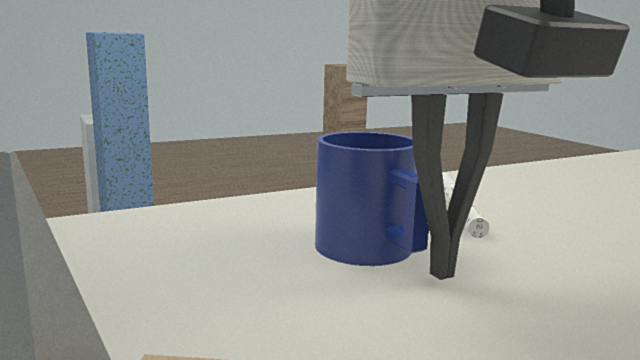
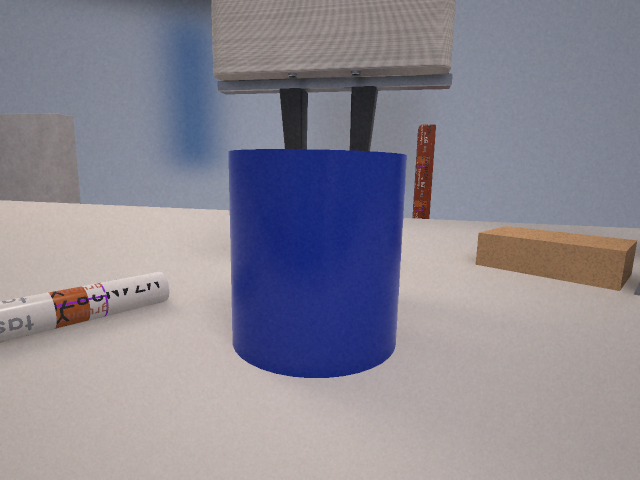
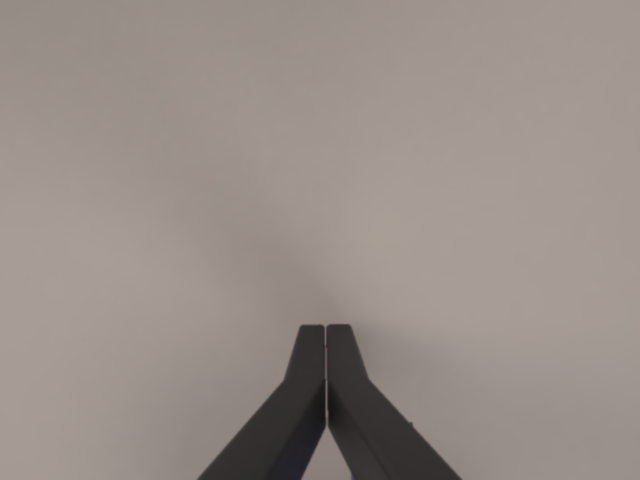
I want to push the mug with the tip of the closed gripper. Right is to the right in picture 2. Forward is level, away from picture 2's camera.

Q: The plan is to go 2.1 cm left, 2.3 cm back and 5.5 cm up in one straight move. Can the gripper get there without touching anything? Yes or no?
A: No
